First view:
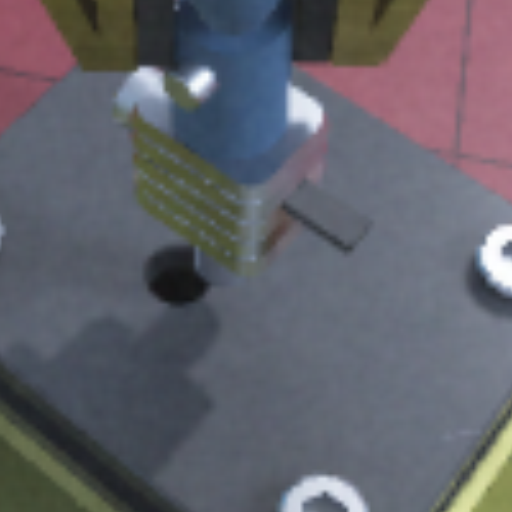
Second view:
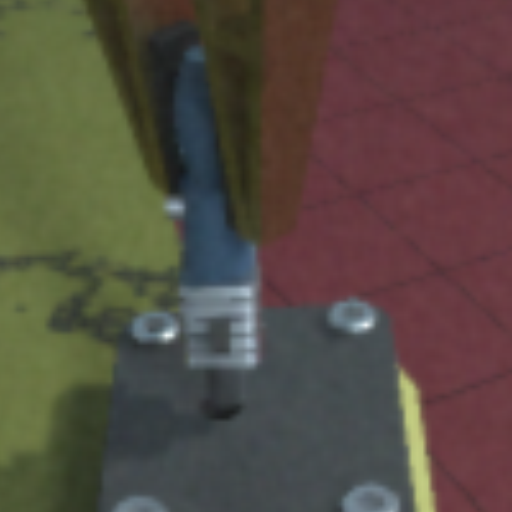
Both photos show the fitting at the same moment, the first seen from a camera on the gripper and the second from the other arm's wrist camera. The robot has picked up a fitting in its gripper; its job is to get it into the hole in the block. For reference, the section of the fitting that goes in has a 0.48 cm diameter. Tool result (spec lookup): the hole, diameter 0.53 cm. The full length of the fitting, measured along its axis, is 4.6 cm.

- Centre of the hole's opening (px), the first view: (178, 273)
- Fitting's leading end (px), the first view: (225, 262)
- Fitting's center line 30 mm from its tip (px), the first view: (233, 16)
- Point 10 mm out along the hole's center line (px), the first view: (177, 211)
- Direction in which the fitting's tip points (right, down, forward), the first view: [-0.01, 0.65, 0.76]
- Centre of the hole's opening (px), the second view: (220, 405)
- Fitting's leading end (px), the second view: (227, 396)
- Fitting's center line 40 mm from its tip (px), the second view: (208, 106)
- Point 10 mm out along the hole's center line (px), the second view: (214, 344)
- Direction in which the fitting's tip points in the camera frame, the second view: [0.04, 0.80, 0.60]
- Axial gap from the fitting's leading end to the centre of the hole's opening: 4.5 mm
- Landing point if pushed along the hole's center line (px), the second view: (230, 424)
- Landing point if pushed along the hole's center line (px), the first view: (224, 289)

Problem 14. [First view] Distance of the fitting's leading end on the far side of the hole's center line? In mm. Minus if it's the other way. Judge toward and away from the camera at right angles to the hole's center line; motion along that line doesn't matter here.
-1.3

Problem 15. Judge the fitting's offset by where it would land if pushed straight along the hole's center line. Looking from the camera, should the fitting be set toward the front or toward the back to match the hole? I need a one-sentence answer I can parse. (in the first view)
It should be set toward the back.

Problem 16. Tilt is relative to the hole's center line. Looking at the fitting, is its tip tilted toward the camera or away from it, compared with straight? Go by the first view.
toward

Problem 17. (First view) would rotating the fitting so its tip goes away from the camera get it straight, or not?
yes

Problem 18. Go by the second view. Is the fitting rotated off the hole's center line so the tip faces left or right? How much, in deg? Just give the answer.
Left, 2°
